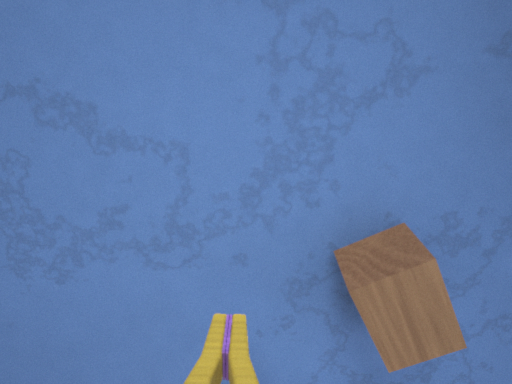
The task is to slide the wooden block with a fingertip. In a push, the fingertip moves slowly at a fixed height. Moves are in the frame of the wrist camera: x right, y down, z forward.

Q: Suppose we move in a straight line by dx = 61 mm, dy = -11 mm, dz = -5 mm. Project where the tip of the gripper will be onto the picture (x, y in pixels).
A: (378, 305)

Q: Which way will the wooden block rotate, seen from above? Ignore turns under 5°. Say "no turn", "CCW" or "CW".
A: CW
